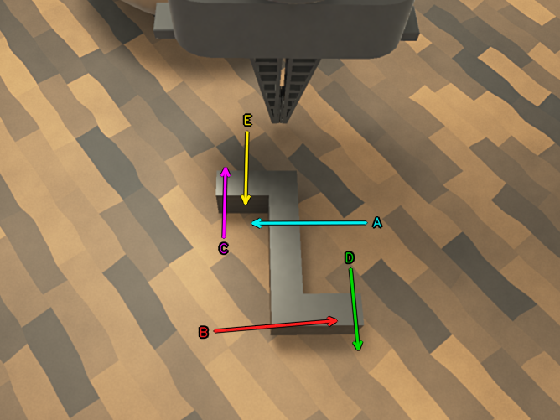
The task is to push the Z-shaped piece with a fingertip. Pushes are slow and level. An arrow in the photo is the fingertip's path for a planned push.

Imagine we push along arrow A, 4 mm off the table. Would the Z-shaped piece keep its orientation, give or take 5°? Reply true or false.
false
